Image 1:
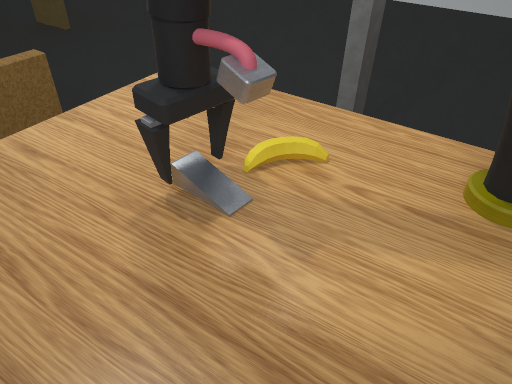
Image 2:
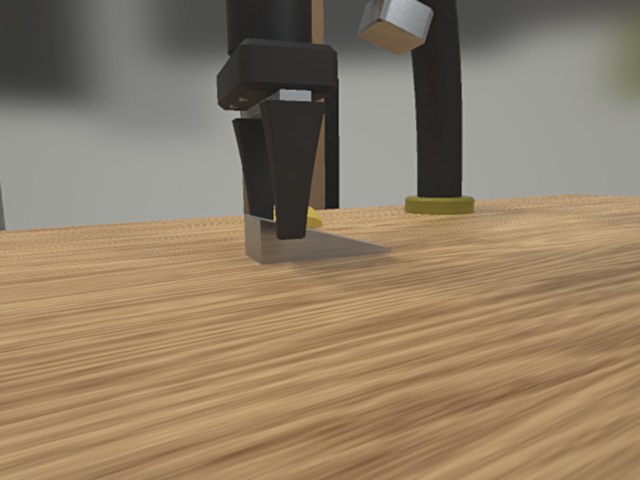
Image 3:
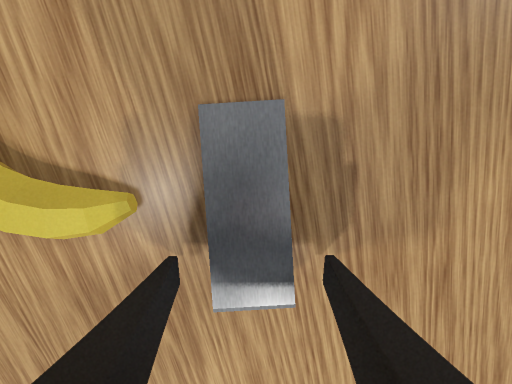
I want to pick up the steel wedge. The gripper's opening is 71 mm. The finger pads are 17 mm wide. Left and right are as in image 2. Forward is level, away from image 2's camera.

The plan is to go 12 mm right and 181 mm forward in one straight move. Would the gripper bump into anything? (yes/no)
yes
